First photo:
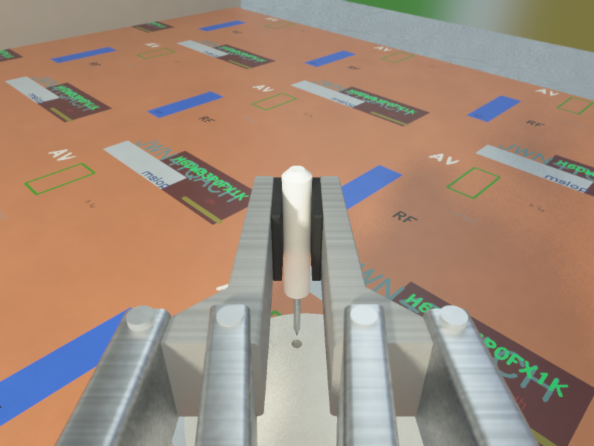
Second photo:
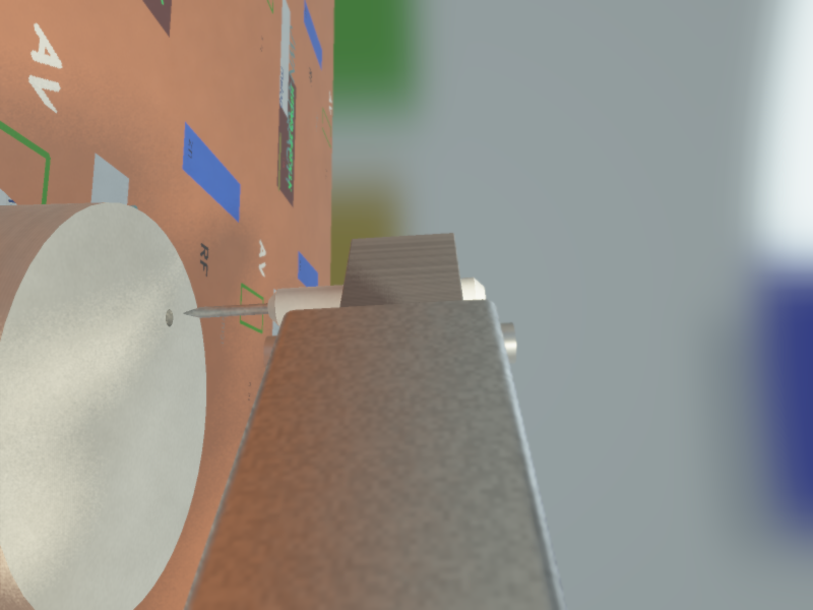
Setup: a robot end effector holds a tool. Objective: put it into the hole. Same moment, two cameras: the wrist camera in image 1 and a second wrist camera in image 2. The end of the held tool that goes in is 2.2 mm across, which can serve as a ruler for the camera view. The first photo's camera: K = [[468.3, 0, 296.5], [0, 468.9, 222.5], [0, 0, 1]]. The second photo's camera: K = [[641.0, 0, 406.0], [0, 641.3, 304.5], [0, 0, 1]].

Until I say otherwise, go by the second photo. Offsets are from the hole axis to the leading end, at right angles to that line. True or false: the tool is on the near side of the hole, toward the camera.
False

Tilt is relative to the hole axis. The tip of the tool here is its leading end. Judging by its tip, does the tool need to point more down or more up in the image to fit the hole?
up

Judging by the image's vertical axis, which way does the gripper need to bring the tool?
Down

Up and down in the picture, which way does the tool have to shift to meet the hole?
Down

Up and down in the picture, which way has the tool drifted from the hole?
Up
